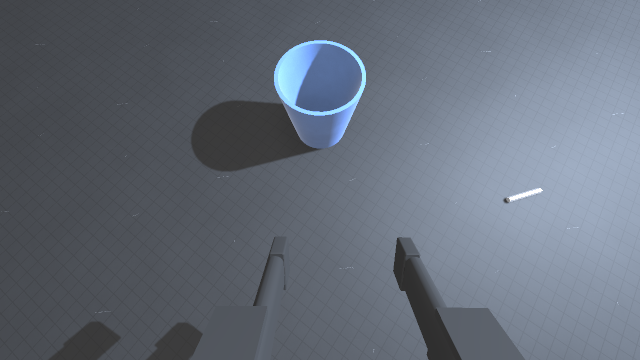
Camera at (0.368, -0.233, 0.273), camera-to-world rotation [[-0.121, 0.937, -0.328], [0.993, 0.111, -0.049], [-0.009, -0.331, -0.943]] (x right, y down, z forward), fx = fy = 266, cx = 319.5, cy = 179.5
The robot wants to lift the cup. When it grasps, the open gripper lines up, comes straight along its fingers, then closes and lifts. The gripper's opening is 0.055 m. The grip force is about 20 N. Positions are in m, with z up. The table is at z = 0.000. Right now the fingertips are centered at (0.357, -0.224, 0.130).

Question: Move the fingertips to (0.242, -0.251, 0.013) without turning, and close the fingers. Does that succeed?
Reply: No
